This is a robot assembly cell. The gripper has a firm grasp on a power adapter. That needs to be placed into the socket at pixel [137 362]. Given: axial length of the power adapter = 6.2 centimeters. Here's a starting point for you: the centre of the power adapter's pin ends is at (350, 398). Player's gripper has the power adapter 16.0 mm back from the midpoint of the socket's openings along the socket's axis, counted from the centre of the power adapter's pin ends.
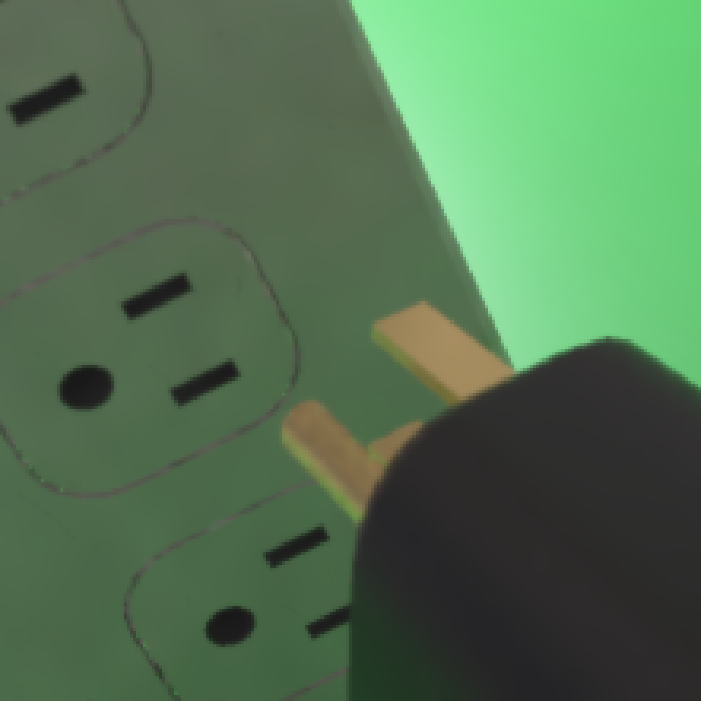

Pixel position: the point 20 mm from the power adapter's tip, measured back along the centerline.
(527, 564)
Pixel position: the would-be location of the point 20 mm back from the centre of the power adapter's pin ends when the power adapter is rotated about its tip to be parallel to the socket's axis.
(447, 607)
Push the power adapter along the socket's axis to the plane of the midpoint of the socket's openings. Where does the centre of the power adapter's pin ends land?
(294, 277)
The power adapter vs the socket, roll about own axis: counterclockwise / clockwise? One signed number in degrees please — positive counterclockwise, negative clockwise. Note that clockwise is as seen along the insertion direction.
-25
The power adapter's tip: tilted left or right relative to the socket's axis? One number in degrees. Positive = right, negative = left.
-21
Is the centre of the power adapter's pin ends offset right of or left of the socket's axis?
Right
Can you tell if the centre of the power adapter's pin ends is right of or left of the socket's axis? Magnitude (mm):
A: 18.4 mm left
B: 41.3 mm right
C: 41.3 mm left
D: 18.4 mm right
D
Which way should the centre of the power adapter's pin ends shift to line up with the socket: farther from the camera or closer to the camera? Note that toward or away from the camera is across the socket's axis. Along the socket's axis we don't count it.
Farther
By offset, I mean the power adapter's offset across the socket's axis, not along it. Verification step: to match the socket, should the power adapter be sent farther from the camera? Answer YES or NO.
YES
